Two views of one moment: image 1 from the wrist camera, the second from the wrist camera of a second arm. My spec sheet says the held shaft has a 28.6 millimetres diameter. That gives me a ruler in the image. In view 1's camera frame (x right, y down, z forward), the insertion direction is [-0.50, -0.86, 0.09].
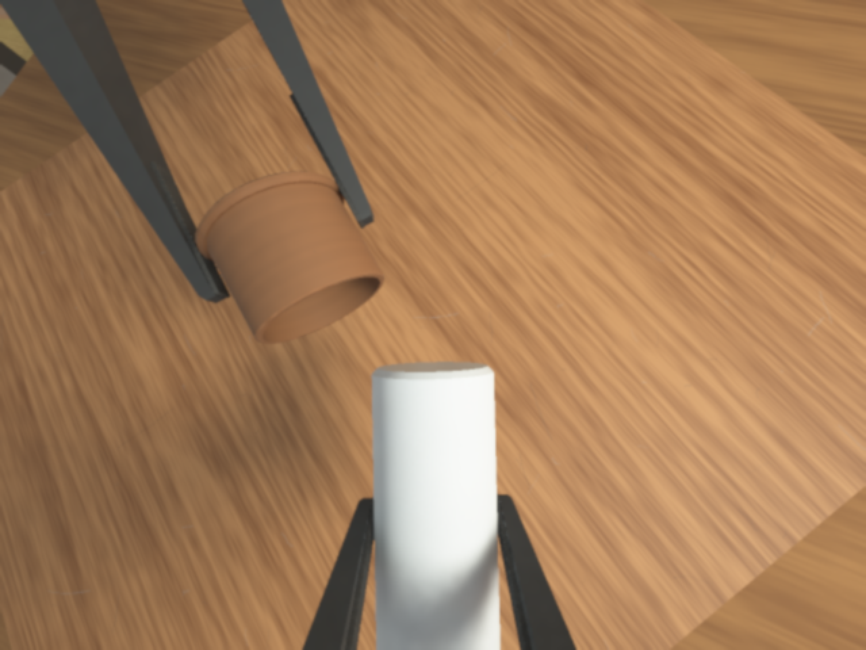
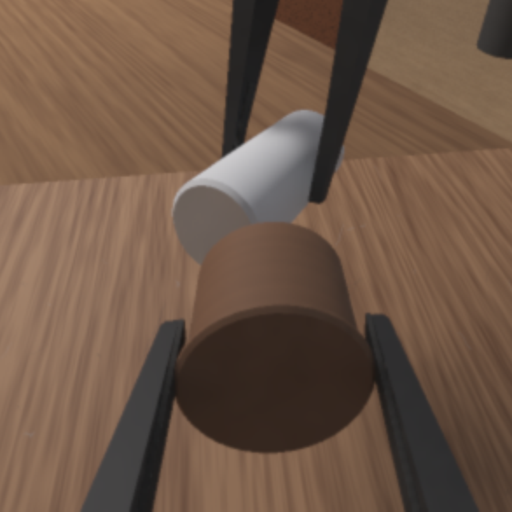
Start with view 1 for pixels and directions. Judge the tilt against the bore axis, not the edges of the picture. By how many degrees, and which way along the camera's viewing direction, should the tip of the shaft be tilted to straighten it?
8° away from the camera
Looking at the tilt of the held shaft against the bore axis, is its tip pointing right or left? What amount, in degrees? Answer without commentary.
Right, 28°
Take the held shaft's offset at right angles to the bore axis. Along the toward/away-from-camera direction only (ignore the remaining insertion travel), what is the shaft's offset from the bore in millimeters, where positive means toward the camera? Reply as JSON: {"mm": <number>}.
{"mm": -2.3}
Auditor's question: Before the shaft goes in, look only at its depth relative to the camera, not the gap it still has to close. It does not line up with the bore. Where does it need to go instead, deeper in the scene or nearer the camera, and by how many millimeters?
Nearer the camera, 2.3 mm
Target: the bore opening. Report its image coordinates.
(325, 310)
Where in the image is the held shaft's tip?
(432, 366)
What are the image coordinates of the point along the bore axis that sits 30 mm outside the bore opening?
(388, 425)
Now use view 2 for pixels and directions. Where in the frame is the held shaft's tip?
(212, 230)
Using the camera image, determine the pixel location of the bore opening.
(271, 281)
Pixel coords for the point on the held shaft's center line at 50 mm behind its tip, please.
(291, 160)
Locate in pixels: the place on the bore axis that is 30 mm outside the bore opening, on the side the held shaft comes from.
(268, 202)
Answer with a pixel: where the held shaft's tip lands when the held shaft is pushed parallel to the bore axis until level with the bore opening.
(203, 297)
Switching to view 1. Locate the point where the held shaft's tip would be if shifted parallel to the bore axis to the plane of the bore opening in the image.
(384, 282)
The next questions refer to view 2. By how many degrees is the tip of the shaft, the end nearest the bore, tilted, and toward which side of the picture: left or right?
29° to the left
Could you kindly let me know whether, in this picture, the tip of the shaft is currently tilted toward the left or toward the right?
The tip is tilted toward the left.
